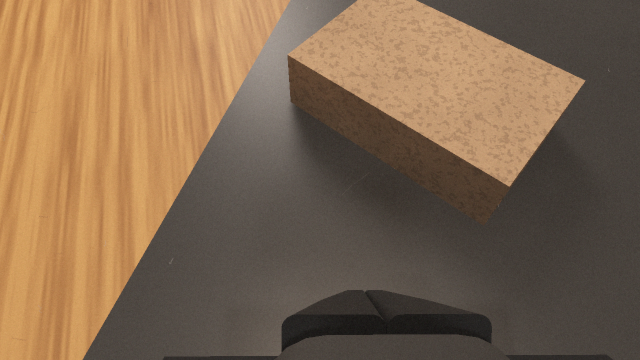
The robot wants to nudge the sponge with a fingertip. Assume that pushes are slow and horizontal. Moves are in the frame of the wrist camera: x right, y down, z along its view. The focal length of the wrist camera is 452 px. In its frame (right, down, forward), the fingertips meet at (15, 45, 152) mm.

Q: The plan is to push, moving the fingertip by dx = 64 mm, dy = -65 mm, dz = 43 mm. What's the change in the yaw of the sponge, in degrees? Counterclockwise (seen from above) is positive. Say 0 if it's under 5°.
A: 29
